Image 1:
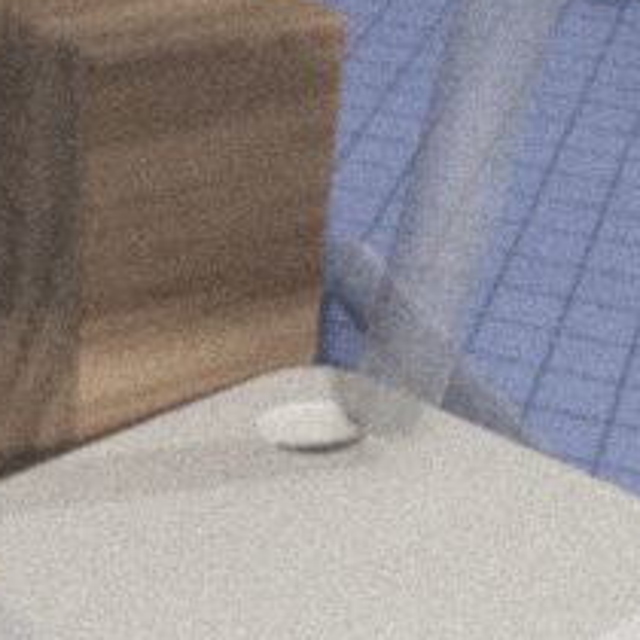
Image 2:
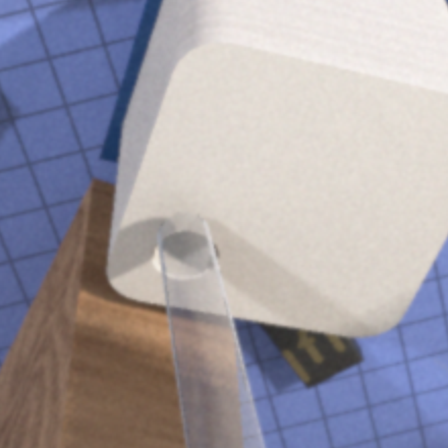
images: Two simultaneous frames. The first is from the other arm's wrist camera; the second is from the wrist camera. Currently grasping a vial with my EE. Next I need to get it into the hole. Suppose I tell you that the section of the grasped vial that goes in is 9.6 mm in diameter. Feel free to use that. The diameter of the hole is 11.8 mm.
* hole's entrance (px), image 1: (313, 427)
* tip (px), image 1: (390, 415)
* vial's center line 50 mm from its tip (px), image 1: (502, 26)
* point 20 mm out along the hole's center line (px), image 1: (314, 263)
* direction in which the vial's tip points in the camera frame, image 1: [-0.17, 0.79, 0.59]
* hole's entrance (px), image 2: (185, 256)
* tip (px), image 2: (183, 234)
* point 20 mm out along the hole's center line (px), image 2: (184, 347)
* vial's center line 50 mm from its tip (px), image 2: (222, 434)
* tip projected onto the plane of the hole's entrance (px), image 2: (183, 218)
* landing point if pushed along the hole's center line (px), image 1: (390, 446)
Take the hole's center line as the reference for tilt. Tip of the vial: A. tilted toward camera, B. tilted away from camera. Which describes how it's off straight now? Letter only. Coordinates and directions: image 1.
B
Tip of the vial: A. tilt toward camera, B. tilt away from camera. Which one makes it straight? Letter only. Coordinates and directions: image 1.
A
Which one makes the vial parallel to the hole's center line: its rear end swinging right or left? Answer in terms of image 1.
left
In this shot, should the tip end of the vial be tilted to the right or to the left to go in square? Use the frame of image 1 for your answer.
It should be tilted to the right.
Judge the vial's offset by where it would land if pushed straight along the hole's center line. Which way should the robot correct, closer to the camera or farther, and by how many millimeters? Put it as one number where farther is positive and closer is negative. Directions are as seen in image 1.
+4 mm
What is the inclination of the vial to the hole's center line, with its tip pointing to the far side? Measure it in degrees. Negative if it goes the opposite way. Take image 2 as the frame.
16
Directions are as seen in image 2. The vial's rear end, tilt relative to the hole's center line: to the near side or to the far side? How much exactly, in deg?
near side, 16°
